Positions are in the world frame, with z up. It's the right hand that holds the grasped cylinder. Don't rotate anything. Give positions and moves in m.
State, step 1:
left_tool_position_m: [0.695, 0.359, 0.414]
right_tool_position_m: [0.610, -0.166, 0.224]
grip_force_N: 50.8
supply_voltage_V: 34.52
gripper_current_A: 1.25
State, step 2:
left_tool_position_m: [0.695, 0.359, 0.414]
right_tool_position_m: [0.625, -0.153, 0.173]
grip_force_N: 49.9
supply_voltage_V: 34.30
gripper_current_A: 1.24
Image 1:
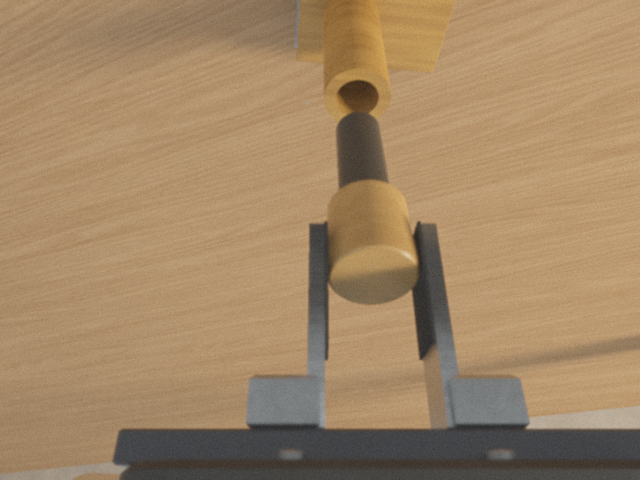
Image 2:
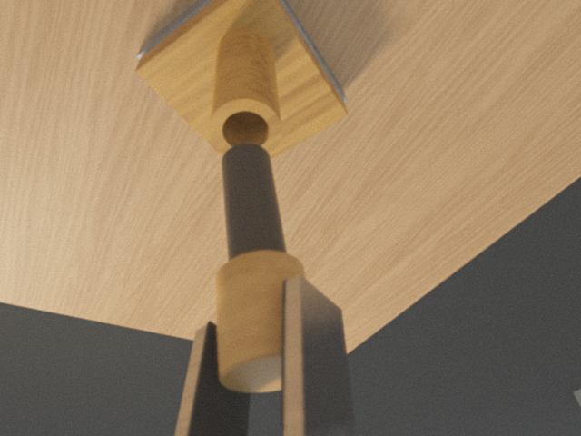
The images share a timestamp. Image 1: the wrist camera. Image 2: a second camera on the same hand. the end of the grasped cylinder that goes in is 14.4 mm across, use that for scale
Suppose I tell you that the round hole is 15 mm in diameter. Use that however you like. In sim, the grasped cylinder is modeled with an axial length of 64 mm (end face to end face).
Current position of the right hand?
[0.625, -0.153, 0.173]

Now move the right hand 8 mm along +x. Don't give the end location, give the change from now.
[0.008, 0.000, 0.000]

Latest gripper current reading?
1.24 A
